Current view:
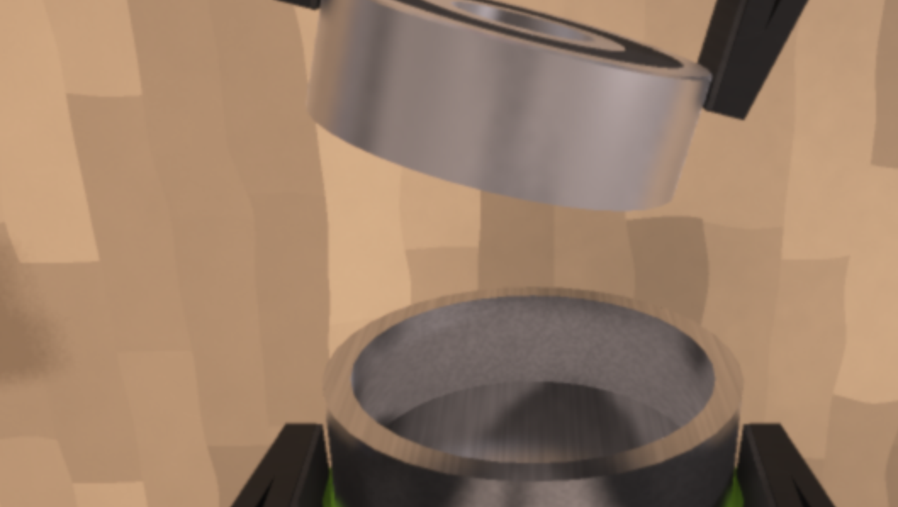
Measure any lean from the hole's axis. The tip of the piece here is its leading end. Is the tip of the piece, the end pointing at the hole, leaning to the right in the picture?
No
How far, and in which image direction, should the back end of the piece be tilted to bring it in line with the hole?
14° to the left
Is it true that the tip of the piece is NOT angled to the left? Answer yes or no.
no
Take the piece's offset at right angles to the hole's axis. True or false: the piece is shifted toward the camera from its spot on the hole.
False
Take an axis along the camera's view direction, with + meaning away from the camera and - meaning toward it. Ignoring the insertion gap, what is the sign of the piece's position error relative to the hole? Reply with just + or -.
+
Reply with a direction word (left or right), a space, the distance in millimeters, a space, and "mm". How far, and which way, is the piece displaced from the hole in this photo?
left 4.4 mm
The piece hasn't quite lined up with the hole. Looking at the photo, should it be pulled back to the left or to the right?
It should be pulled back to the right.
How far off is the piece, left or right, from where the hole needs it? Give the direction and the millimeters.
4.4 mm left
